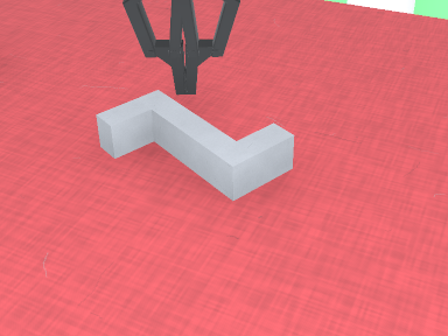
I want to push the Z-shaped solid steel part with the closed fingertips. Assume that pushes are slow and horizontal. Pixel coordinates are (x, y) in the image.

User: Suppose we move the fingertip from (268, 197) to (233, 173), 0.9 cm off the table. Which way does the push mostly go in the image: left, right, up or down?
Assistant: left

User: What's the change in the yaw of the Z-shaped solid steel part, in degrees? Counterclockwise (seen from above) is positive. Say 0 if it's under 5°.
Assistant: 0
